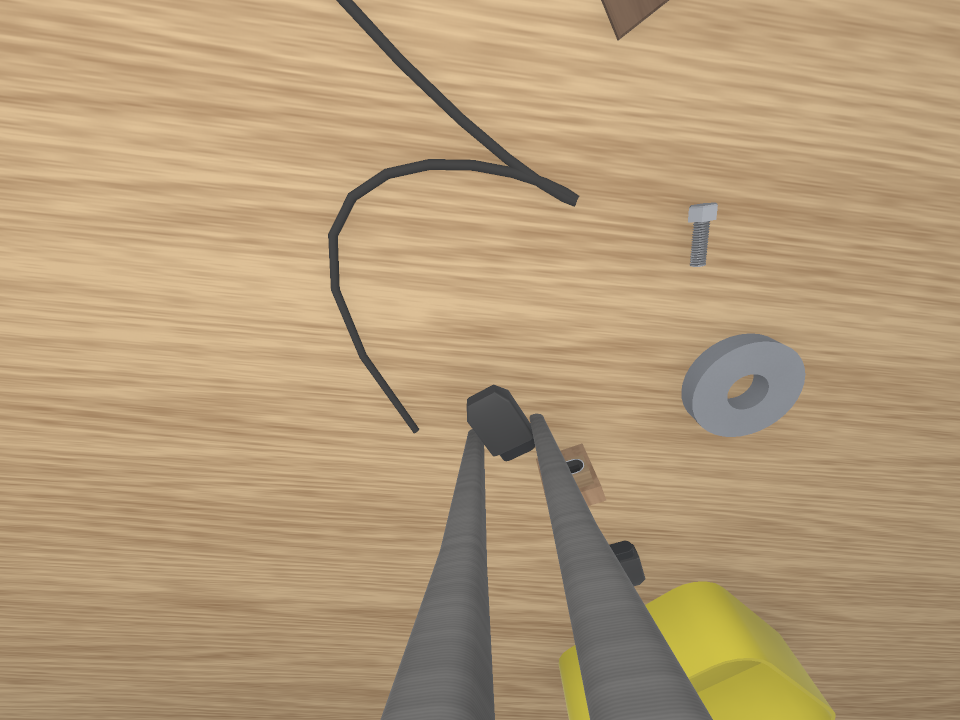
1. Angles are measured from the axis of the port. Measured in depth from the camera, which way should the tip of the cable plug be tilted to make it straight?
Away from the camera
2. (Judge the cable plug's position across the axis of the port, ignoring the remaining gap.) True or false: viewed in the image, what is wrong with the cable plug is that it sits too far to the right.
False
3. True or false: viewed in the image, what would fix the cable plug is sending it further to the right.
True
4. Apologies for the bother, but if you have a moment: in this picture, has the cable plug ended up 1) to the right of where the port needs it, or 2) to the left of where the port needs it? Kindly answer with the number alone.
2
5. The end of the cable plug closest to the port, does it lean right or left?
It leans right.
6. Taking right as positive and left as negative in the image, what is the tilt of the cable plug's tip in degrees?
9°
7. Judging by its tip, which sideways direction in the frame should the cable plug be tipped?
Left
